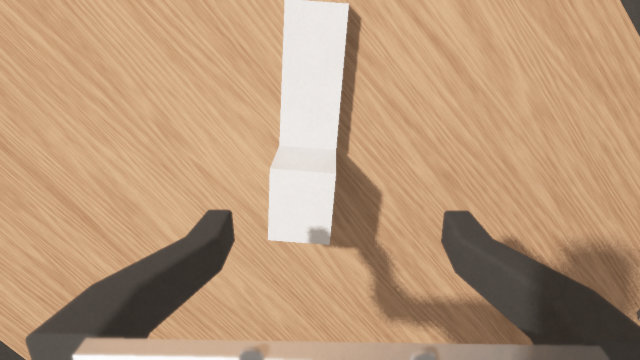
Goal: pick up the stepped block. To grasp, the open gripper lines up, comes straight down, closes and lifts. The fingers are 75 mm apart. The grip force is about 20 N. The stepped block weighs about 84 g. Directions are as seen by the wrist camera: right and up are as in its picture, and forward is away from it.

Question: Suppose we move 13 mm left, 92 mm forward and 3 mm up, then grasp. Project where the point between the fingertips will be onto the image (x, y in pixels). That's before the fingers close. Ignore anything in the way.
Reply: (308, 204)

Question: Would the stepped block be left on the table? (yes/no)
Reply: no

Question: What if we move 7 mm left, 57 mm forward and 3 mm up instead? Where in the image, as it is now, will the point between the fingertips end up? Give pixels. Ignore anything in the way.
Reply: (317, 208)

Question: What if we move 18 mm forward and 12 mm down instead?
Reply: (335, 252)

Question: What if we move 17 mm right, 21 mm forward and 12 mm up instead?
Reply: (377, 192)

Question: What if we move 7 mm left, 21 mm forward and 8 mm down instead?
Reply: (318, 240)

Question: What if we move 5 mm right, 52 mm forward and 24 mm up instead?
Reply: (342, 165)

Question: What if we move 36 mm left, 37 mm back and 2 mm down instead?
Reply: (210, 248)

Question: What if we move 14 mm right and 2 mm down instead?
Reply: (375, 233)
